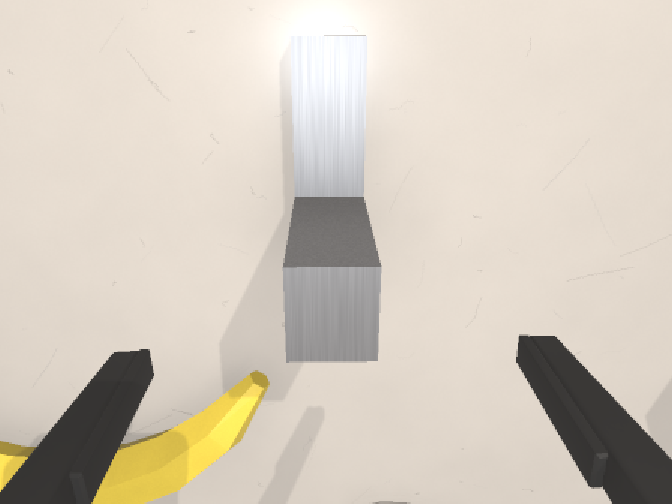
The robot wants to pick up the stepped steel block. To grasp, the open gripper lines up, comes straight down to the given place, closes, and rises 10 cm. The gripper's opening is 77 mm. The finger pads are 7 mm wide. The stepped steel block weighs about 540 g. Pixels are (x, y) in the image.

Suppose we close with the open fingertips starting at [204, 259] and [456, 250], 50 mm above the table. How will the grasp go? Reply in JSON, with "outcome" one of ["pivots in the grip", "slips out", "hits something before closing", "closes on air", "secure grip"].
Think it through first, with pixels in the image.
Way in: clear.
The fingers overlap it by 20 mm from their tips.
Width at the pads: 25 mm
Once gripped, the pads press on it head-on.
Weight: about 540 g
Center of mass: [330, 228], 0 mm horizontally from the middle of where it's gripped
The pads can hold that.
Answer: {"outcome": "secure grip"}
